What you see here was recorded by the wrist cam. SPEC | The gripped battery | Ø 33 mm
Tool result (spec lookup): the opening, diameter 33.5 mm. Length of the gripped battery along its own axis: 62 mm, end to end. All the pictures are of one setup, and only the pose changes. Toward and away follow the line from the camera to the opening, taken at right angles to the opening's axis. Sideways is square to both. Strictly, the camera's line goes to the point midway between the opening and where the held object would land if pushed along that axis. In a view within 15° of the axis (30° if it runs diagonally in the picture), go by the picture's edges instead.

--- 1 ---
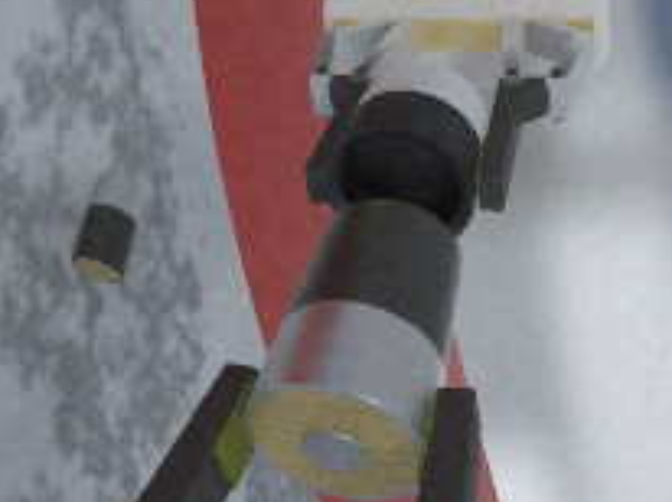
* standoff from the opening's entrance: 28.4 mm

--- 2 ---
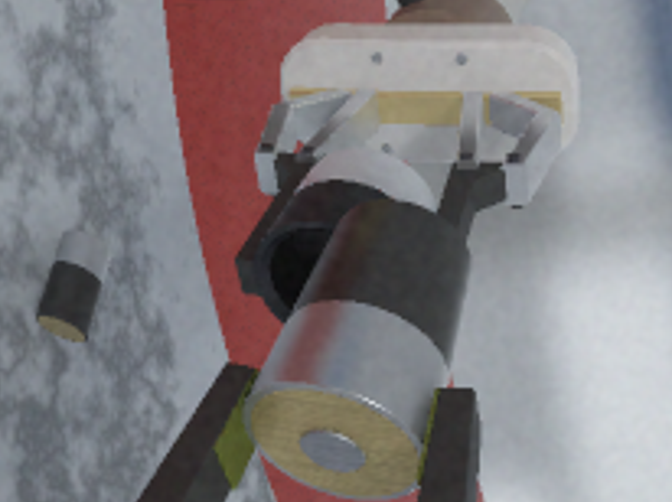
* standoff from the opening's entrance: 2.3 mm

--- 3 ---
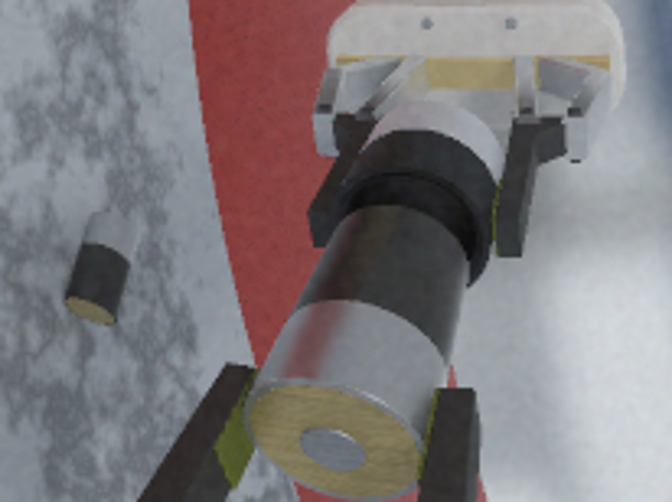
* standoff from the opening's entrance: 11.8 mm
